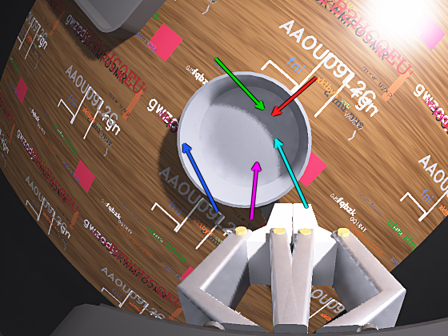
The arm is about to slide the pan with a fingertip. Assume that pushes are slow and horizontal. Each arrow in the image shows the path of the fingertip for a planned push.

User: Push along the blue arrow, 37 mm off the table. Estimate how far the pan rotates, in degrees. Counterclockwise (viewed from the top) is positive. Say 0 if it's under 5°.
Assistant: -30
